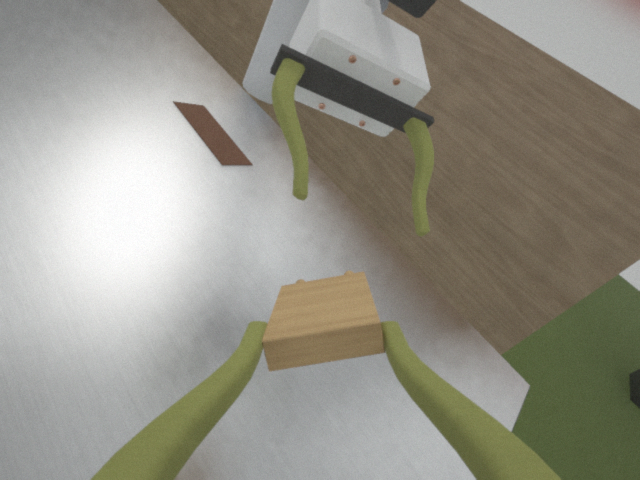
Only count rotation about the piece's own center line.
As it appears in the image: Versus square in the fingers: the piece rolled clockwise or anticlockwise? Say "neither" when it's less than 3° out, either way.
anticlockwise
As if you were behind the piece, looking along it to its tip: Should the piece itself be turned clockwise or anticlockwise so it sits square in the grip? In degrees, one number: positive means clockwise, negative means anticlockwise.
11
